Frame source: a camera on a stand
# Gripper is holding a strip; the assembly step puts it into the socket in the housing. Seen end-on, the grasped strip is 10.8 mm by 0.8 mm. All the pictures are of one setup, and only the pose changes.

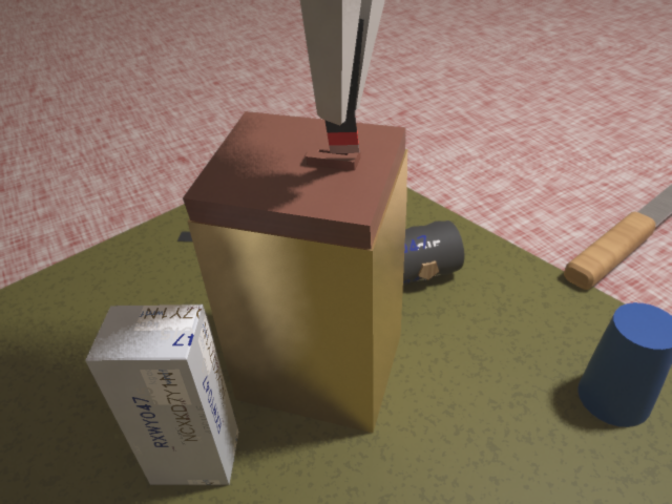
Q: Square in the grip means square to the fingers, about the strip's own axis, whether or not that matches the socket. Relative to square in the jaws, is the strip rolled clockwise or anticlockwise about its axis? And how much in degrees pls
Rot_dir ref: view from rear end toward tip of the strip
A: 24 degrees anticlockwise
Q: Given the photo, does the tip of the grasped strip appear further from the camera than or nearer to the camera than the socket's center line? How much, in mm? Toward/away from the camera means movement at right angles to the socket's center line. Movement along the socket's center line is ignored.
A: 4.2 mm nearer
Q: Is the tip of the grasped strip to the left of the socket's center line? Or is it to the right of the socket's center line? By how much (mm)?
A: 4.4 mm right
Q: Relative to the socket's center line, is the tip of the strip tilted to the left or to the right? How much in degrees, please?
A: 3 degrees right
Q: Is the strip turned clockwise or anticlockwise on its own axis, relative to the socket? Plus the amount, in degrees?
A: 11 degrees anticlockwise

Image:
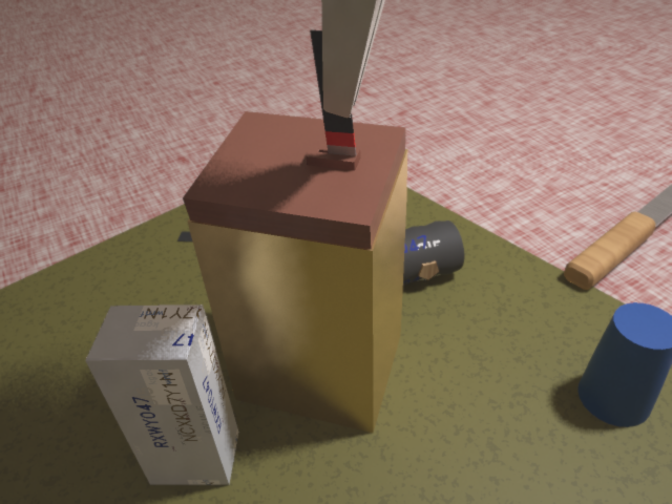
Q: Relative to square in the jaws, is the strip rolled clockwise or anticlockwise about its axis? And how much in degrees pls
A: 1 degree anticlockwise
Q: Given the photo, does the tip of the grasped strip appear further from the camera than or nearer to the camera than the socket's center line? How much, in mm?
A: 2.3 mm nearer
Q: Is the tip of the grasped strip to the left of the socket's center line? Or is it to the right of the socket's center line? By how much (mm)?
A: 3.4 mm right
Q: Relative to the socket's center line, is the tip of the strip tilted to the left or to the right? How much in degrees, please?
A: 2 degrees right
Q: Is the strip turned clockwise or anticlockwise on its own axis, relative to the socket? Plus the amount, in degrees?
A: 0 degrees

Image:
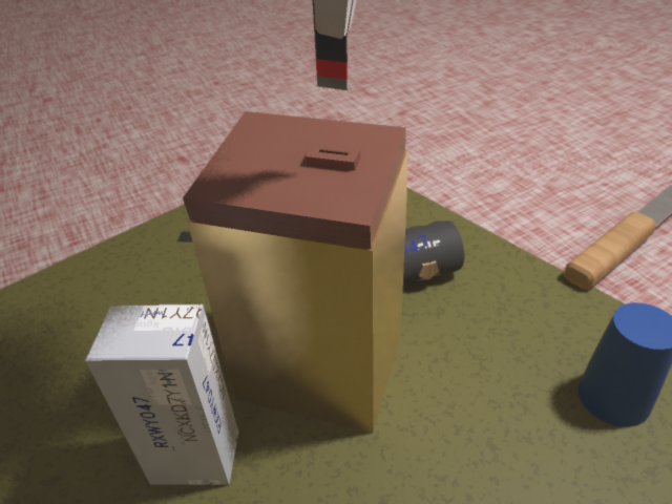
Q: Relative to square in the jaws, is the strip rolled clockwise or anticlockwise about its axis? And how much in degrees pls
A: 0 degrees
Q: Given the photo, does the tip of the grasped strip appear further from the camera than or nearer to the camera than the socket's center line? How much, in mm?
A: 0.8 mm nearer
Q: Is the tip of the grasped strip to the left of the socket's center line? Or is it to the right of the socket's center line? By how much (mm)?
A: 1.9 mm right
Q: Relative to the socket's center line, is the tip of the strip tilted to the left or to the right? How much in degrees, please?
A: 3 degrees left
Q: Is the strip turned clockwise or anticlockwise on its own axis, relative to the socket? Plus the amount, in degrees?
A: 2 degrees clockwise

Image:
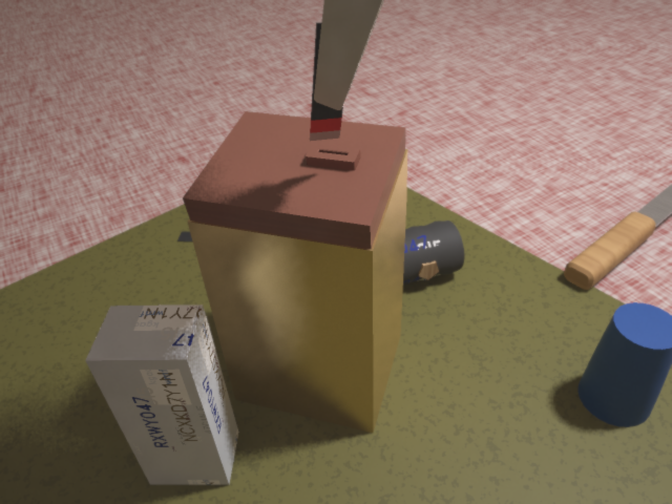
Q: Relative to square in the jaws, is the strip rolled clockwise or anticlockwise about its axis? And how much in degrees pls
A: 28 degrees anticlockwise
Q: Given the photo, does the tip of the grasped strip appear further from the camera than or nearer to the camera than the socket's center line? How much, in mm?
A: 6.2 mm nearer
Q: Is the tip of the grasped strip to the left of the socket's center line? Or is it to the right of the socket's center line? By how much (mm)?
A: 2.6 mm left
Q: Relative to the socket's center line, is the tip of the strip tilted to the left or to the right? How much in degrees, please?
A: 8 degrees left
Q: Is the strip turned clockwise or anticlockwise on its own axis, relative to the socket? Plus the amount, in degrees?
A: 28 degrees anticlockwise

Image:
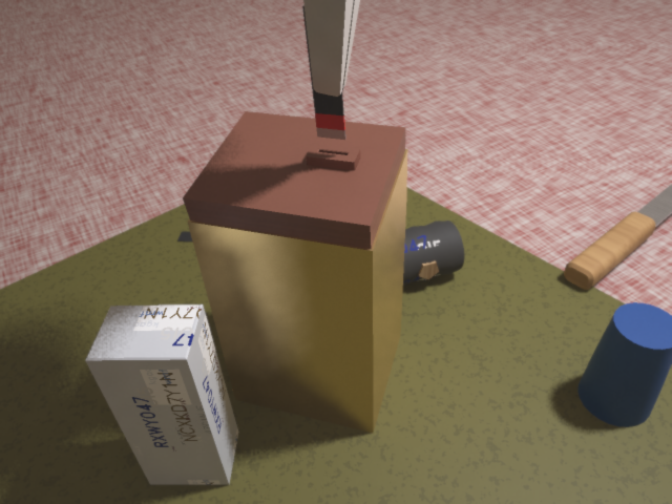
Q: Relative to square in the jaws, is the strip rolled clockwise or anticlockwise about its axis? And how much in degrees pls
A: 0 degrees
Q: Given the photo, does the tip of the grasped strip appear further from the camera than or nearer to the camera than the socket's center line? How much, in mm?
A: 0.0 mm
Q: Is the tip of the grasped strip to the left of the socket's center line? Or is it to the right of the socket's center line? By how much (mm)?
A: 0.0 mm
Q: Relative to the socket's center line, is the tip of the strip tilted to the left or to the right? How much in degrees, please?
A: 0 degrees
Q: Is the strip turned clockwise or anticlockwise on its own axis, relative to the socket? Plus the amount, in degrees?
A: 0 degrees
